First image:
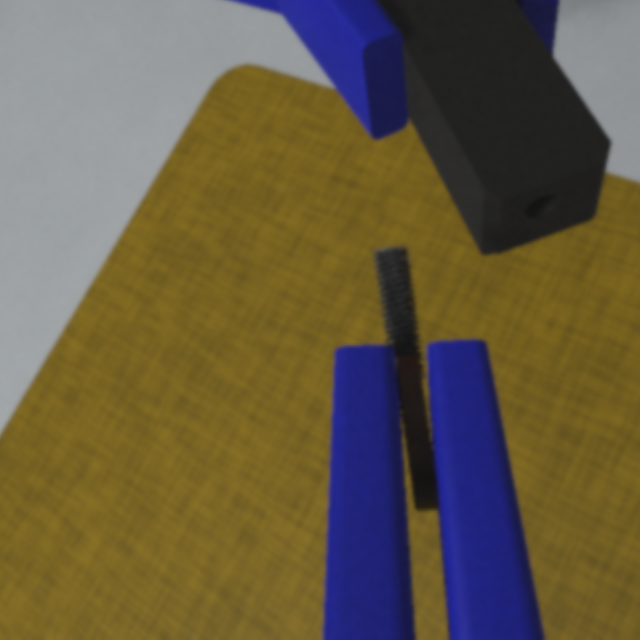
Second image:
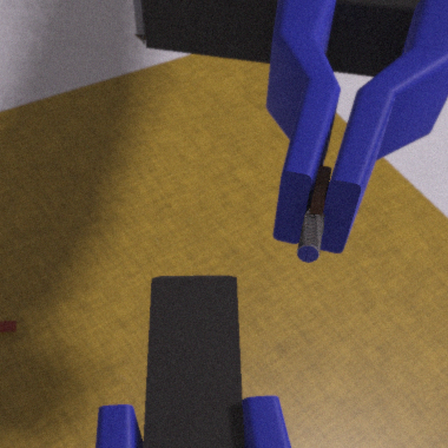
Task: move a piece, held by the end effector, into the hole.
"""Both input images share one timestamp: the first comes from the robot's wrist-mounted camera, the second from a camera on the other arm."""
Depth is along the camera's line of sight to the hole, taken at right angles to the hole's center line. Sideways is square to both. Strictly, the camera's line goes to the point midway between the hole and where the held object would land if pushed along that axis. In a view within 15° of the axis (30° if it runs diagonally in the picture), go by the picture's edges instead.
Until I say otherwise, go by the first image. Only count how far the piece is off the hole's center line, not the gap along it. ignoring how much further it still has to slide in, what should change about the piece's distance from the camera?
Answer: make it farther
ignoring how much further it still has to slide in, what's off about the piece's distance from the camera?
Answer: it's too close
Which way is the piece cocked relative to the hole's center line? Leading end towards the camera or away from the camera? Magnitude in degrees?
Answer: 16 degrees towards
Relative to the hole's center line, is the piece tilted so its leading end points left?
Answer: no
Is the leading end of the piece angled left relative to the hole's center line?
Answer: no
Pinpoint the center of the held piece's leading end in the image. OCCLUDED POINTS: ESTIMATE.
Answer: (390, 250)
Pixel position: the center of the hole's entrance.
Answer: (541, 206)
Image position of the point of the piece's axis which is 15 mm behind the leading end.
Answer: (410, 394)
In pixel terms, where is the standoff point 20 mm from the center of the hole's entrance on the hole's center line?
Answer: (631, 357)
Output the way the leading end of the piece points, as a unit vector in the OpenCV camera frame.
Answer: [-0.11, -0.95, 0.28]
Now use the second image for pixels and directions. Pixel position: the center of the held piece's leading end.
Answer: (307, 254)
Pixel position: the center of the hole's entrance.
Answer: (200, 288)
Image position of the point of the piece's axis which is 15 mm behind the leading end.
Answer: (315, 213)
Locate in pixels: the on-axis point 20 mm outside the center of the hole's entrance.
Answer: (199, 208)
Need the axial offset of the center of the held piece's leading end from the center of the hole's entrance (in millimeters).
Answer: 2.5
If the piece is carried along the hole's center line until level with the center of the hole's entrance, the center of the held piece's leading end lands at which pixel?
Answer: (309, 265)
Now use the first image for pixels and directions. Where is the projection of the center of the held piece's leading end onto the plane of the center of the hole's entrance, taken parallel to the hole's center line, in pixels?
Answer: (381, 231)
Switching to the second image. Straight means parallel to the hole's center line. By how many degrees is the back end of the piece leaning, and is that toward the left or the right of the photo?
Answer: 12°, toward the right.
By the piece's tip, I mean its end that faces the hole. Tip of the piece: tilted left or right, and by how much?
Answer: Left by 12°
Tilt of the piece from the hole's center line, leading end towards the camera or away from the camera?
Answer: towards
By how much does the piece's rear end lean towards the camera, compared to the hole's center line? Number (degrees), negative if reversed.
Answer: -21
